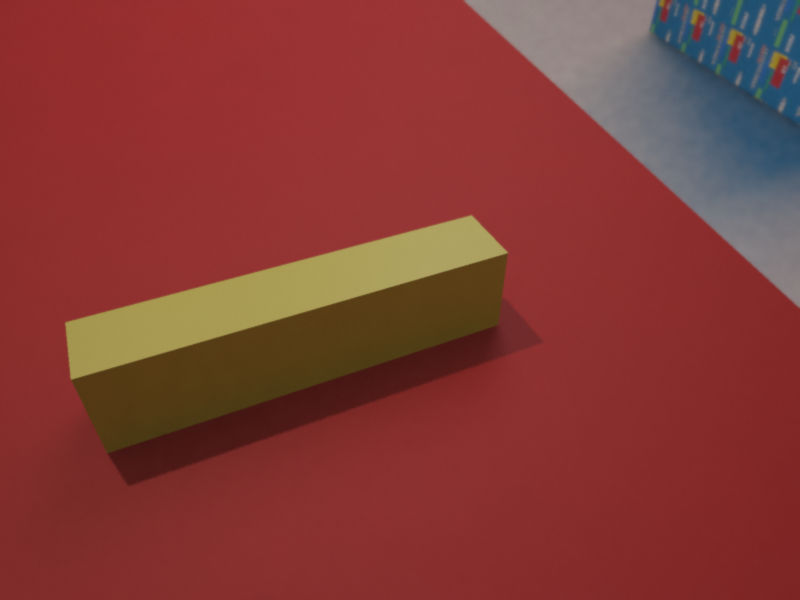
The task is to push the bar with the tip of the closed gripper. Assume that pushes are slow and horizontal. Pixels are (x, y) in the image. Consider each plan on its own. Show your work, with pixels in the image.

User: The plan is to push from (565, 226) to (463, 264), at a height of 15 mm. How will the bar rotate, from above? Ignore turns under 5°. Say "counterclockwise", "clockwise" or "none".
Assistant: Center of mass: (305, 323)
The line of the push goes through the center of mass.
That leaves almost no lever to turn it.
Answer: none

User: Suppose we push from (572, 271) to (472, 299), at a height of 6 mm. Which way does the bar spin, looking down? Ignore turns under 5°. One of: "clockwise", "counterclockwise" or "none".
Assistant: Center of mass: (305, 323)
The line of the push goes through the center of mass.
That leaves almost no lever to turn it.
Answer: none
